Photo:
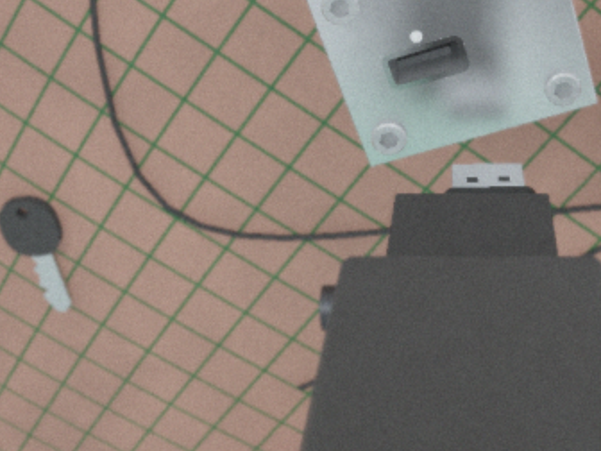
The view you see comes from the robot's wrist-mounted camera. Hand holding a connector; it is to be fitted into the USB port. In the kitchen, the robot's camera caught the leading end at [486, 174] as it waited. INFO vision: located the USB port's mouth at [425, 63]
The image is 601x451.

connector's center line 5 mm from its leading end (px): [487, 189]
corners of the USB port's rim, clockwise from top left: [386, 60], [456, 40], [464, 66], [395, 86]
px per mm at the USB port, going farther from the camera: 5.2
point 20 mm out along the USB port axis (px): [427, 114]
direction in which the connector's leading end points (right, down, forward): [-0.03, -0.45, 0.89]
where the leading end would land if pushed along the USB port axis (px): [481, 141]
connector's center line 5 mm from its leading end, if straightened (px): [488, 190]
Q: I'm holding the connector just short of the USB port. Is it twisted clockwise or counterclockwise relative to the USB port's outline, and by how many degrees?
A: Clockwise, 16 degrees.
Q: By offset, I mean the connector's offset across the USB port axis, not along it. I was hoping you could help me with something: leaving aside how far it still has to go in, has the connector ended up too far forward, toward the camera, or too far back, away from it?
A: back
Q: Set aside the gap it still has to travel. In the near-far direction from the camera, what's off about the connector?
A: It's too far from the camera.
